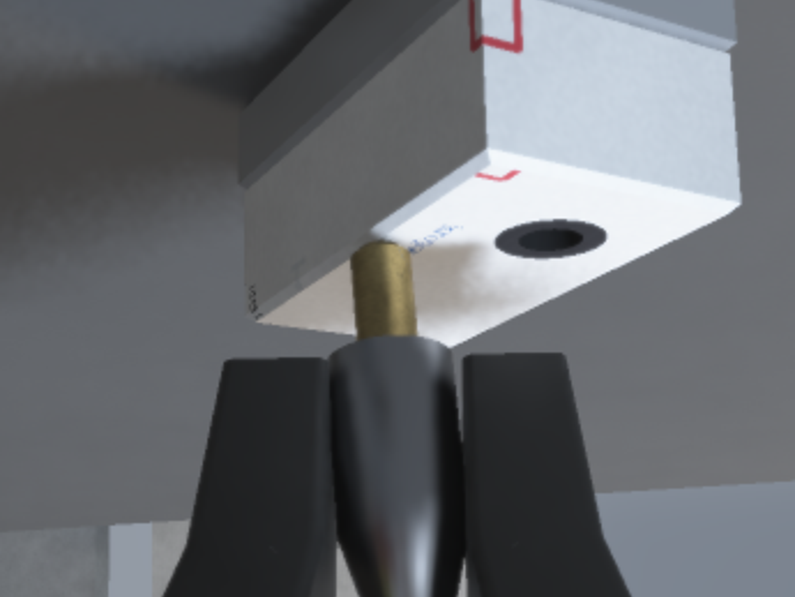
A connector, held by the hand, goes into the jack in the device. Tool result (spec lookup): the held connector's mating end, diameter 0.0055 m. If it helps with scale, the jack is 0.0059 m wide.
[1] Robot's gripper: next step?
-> Swing the connector's back end 4° to the left and 8° further from the camera, pivoting on its tip. Move the connector 16 mm to the right. Then slide it straight in.
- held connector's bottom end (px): [379, 250]
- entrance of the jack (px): [550, 239]
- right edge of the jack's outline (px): [583, 238]
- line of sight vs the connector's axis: 62°
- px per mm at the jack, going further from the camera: 3.8
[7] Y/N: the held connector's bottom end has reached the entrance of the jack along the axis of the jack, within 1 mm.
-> yes
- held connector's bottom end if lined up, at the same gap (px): [550, 244]
